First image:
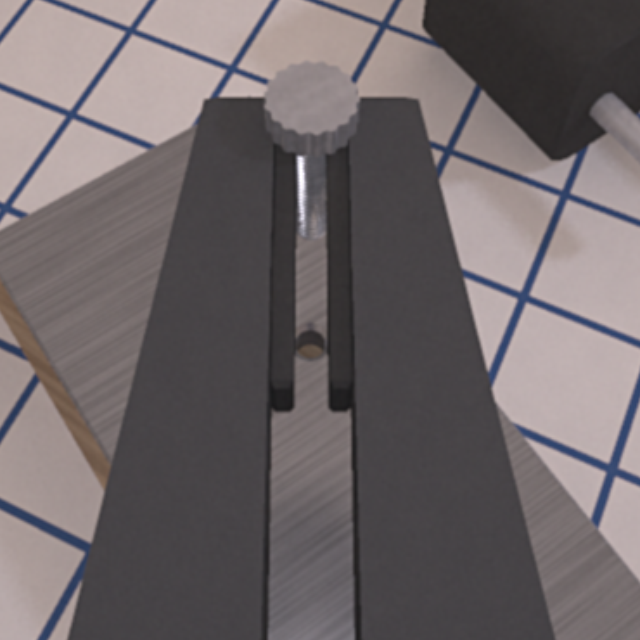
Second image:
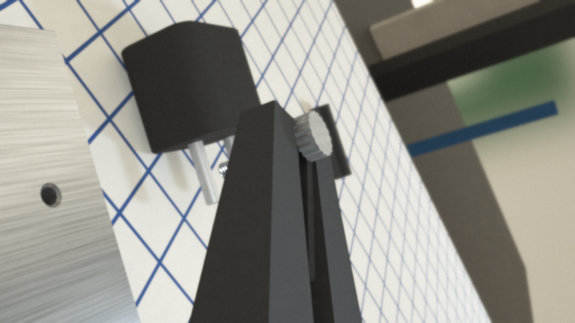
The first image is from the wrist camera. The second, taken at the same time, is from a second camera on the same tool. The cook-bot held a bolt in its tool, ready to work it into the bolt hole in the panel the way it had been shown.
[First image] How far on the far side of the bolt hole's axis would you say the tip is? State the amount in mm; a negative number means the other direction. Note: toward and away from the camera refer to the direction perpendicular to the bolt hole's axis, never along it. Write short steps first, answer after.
The first image: tip at (311, 226), bolt hole at (310, 341)
The second image: tip at (223, 171), bolt hole at (51, 195)
Let g be the gap along the axis, d the offset away from the first image's camera, and s the offset to the right in the first image
s ≈ 0.1 mm
In the first image it looks 9.9 mm out along the axis: 0.4 g + 0.92 d = 9.9
In the second image it looks 25.0 mm out along the axis: 0.67 g + 0.49 d + 0.55 s = 25.0
Solving: g = 43.1 mm, d = -8.0 mm
So: -8.0
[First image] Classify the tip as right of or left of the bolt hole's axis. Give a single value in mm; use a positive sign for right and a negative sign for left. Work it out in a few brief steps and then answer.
Tip at (311, 226), bolt hole at (310, 341)
Gap along the axis ≈ 43.1 mm
Pushed straight in, it lands at (311, 403)
Its miss has a component of 0.8 px right
Scale that way ≈ 8.21 px/mm
Offset = 0.8 / 8.21 = 0.1 mm
So: +0.1
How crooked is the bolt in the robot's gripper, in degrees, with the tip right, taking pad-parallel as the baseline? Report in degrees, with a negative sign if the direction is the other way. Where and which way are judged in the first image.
0
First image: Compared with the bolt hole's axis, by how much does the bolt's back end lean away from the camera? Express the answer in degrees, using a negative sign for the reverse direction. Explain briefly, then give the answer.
Tip at (311, 226)
10 mm back along its center line: (311, 158)
If it were straight, that would be at (311, 165)
The difference has a component of 6.9 px away from the camera
At about 10.51 px/mm, that's 6.9 / 10.51 = 0.7 mm
Its back end leans asin(0.7 / 10) = 4° that way, so its tip points towards the camera
So: +4
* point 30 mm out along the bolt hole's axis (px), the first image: (310, 221)
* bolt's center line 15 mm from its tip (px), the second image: (304, 139)
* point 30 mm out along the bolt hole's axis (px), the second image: (166, 152)
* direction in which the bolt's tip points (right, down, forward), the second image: [-0.86, 0.33, 0.40]
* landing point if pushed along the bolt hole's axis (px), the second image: (42, 231)
